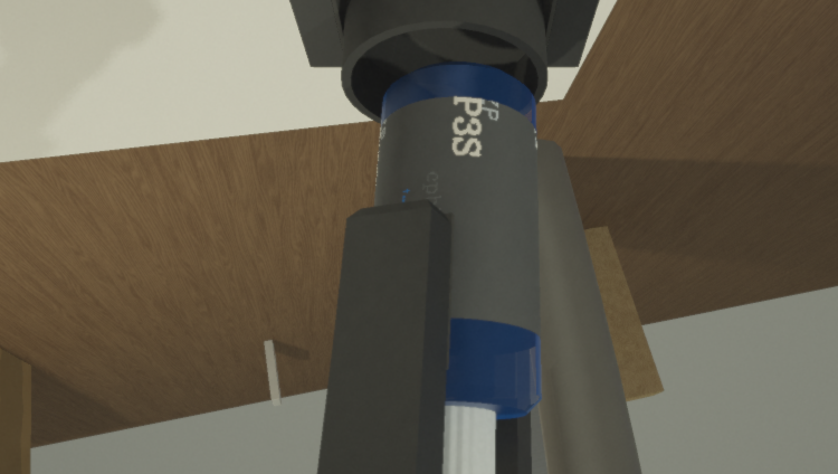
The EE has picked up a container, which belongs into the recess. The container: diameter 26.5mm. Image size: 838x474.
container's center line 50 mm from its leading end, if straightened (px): [462, 393]
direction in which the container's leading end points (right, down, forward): [0.04, -0.92, 0.39]
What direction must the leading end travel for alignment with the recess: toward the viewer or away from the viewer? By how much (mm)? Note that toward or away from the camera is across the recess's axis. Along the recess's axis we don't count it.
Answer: toward, 0.9 mm
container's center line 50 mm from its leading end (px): [450, 393]
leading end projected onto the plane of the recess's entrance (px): [459, 89]
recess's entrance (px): [444, 86]
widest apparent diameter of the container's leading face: 129 px
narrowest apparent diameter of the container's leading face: 69 px
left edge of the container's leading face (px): [395, 97]
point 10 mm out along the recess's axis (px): [444, 137]
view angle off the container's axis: 58 degrees
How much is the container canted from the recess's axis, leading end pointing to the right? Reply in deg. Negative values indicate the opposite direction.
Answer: 2
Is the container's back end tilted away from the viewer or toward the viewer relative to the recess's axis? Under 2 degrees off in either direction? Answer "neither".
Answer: neither
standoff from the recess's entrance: 2.1 mm
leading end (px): [459, 99]
